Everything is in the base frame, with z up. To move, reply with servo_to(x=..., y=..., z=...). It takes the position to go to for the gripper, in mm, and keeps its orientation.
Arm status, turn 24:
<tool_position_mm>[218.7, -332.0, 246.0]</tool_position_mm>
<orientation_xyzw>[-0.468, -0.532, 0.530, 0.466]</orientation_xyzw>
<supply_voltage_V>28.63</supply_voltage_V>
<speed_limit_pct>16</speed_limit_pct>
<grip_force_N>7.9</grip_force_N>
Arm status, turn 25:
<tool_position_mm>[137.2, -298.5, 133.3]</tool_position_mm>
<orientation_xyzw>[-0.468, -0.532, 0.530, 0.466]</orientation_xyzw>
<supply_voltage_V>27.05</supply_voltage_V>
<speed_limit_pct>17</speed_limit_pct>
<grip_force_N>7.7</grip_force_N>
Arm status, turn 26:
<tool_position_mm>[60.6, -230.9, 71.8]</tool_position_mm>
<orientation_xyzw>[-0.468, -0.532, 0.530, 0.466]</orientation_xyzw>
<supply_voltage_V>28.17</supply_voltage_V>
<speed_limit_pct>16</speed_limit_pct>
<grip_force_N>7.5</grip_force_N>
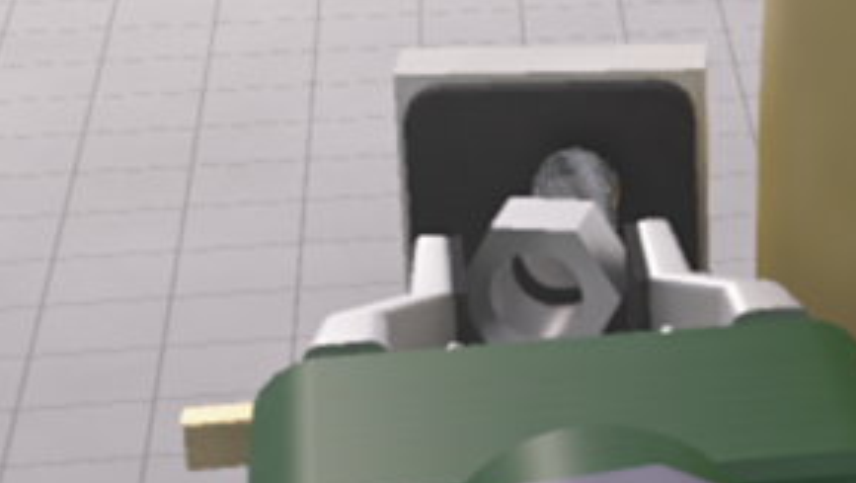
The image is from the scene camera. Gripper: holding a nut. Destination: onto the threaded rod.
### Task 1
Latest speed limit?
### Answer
16%

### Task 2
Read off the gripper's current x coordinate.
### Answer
60.6 mm
